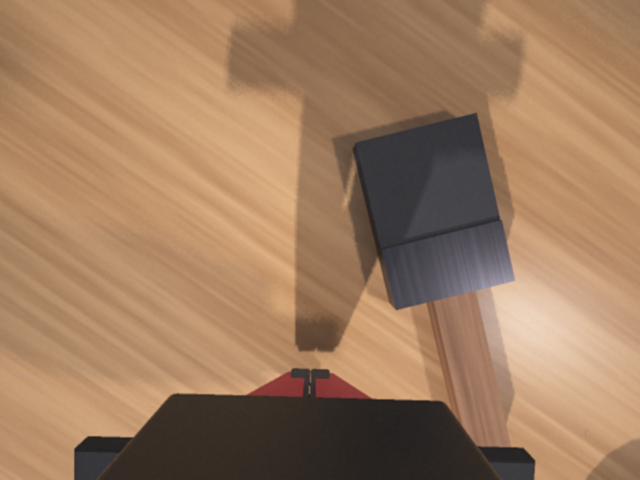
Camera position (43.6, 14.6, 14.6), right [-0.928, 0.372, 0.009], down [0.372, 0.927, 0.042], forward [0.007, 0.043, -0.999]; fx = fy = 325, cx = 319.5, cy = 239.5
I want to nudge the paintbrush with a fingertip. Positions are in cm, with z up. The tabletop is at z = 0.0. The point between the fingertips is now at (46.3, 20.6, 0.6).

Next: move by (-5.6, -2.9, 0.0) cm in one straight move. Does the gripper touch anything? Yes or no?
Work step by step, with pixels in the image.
Path of the gripper's tip: (310, 376) to (404, 269)
Height above the table: 0.6 cm to 0.6 cm
After 3.7 cm, a finger hits the paintbrush at (396, 309).
Answer: Yes

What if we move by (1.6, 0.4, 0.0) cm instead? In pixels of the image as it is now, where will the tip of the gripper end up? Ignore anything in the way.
(280, 399)

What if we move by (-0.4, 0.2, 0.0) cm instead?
(320, 377)

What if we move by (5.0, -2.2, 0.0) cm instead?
(184, 373)

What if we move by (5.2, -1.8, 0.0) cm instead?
(185, 383)
